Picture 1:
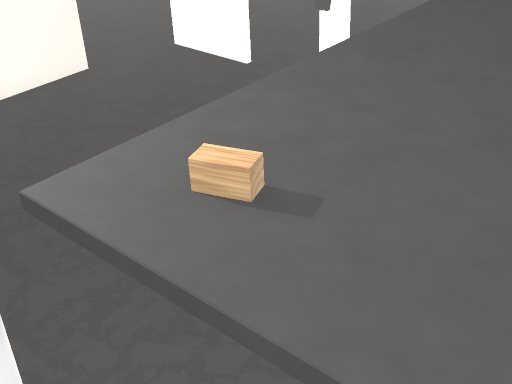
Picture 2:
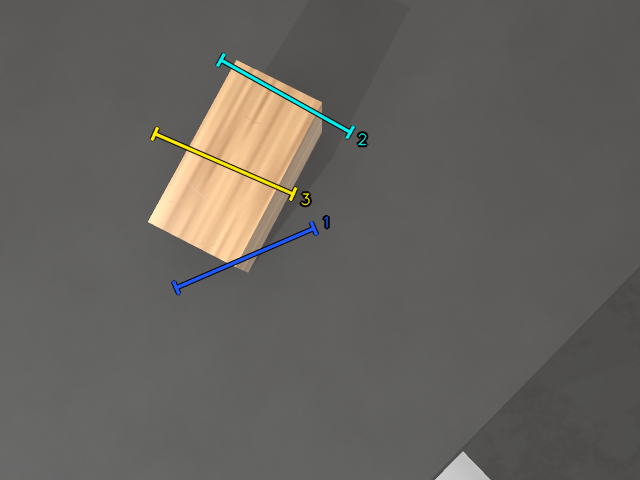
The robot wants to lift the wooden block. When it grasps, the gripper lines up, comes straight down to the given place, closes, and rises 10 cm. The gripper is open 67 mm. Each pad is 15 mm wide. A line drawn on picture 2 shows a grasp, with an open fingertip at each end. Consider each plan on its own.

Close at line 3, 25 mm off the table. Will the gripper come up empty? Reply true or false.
false

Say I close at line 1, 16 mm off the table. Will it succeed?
No
